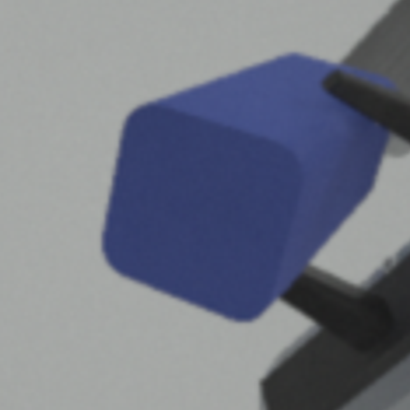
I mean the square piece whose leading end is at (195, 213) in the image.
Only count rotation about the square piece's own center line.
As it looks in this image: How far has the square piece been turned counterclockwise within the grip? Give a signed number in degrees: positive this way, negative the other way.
28

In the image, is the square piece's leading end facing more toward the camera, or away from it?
toward

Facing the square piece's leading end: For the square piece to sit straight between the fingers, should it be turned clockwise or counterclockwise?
clockwise

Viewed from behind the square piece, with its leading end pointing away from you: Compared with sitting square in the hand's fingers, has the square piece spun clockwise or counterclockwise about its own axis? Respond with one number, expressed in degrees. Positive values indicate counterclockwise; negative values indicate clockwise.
-28
